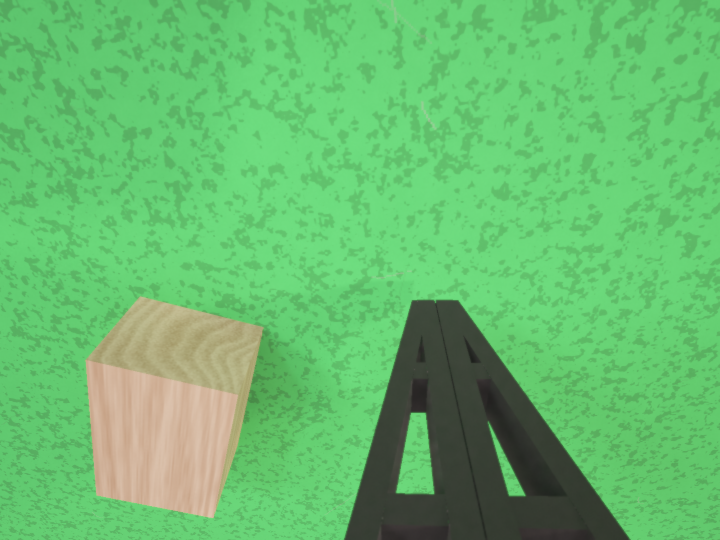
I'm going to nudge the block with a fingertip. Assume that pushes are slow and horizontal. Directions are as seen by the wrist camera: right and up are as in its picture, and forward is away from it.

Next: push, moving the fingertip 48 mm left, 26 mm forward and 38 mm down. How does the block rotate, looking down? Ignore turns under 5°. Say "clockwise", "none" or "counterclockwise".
clockwise
